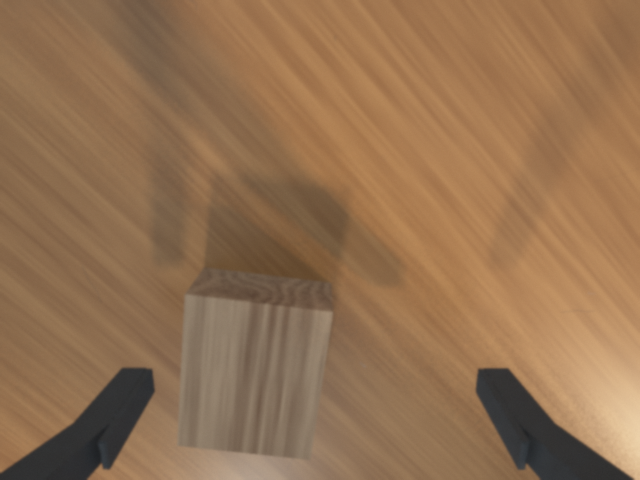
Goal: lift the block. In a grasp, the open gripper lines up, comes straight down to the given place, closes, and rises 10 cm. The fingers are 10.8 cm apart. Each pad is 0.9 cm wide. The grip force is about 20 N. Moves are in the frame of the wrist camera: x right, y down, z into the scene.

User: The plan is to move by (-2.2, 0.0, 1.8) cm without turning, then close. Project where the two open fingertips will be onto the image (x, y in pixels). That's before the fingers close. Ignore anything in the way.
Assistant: (113, 363) and (400, 363)

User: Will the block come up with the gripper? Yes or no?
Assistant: Yes
